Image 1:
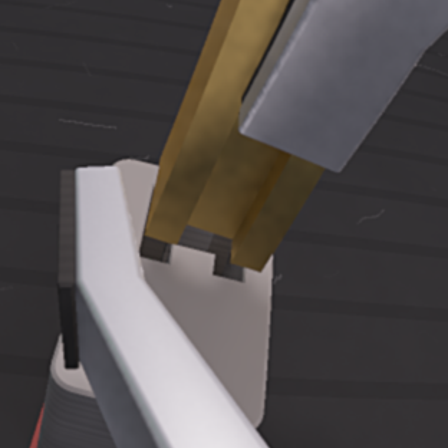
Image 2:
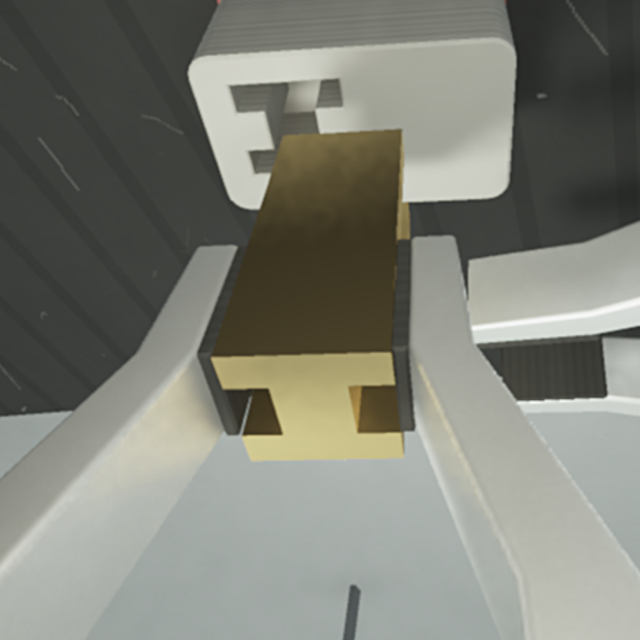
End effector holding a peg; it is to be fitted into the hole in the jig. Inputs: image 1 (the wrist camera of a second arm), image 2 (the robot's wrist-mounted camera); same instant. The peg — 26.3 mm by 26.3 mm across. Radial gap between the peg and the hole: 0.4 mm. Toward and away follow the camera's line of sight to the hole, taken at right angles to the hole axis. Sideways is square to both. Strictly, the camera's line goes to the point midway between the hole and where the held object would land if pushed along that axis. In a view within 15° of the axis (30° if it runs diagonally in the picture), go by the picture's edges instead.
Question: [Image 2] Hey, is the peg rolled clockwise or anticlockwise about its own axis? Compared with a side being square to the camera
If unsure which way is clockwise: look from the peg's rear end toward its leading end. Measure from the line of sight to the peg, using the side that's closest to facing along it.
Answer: Anticlockwise
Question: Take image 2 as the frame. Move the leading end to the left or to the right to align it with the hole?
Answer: Left
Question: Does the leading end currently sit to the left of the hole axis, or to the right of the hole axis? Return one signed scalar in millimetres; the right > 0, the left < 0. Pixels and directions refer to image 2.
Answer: 15.4
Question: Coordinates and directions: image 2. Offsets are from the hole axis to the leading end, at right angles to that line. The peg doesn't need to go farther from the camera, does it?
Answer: Yes, it does.
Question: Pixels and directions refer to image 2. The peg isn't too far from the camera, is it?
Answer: No, it isn't.
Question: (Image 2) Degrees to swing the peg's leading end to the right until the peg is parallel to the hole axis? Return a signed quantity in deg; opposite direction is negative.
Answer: -2
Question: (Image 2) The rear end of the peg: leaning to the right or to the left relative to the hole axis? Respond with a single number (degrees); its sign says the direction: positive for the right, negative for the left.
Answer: -2
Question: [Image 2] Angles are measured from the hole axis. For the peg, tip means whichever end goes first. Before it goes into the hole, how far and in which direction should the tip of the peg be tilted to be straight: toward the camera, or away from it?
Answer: 6° toward the camera
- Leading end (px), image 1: [208, 212]
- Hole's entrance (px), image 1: [196, 230]
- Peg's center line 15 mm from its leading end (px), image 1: [233, 163]
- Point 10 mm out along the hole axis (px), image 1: [205, 202]
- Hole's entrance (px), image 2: [293, 130]
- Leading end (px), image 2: [349, 182]
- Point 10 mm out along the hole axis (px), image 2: [288, 154]
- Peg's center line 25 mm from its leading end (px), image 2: [339, 250]
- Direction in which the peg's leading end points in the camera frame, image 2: [0.03, -0.66, 0.75]
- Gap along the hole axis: 21.3 mm
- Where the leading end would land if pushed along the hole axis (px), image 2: [355, 129]
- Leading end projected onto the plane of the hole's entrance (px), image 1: [186, 274]
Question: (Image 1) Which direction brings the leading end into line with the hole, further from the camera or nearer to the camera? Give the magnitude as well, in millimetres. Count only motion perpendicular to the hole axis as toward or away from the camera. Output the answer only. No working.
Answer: 15.8 mm further
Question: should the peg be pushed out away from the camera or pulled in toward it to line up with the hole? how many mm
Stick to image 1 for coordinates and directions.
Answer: pushed out away from the camera, 15.8 mm
